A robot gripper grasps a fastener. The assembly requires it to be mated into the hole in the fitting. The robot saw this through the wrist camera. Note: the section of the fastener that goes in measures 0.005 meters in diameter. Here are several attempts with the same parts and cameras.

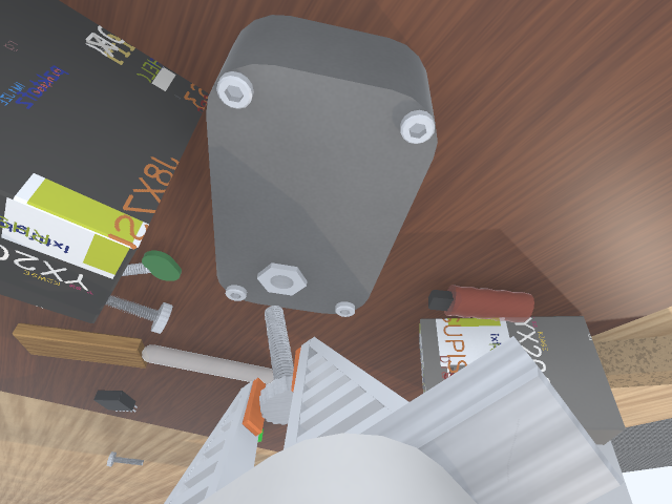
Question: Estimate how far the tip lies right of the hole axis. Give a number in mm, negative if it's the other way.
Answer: -0.8
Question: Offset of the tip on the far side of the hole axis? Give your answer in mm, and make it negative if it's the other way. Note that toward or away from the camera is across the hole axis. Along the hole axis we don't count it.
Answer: +2.4
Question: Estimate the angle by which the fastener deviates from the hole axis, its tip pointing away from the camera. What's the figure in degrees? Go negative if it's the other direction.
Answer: +18
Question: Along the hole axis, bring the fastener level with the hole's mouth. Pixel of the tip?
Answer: (278, 286)

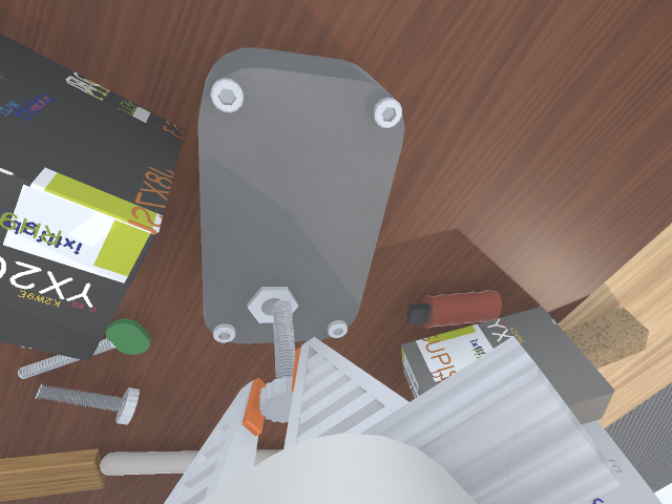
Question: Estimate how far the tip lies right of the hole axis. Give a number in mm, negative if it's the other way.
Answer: +2.3
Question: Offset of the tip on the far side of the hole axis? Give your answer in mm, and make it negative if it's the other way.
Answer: -1.6
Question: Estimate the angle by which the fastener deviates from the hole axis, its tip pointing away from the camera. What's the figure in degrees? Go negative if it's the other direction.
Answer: -2
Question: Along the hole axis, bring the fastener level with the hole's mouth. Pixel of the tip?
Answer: (281, 301)

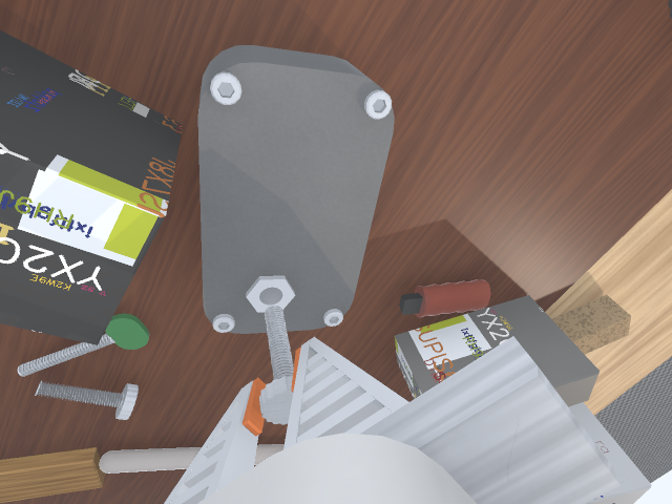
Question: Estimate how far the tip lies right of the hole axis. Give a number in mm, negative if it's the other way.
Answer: 0.0
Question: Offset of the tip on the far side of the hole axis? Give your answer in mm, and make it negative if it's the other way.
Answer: 0.0
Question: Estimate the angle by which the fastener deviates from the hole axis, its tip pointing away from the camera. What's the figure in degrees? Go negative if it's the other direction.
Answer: 0
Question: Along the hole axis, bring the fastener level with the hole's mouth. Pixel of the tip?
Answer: (271, 296)

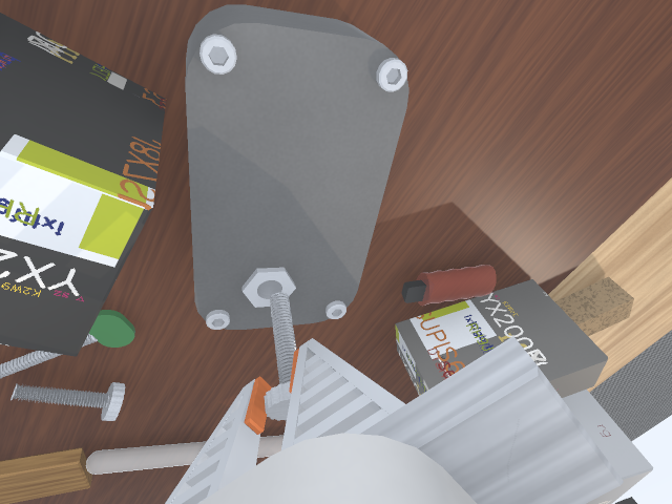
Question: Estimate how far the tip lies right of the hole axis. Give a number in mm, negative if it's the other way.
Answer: +1.8
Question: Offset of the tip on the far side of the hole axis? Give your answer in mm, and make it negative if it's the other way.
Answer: +2.9
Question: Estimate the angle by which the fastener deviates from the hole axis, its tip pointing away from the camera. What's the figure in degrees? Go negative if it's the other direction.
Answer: -9
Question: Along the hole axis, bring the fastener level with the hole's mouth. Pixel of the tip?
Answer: (278, 296)
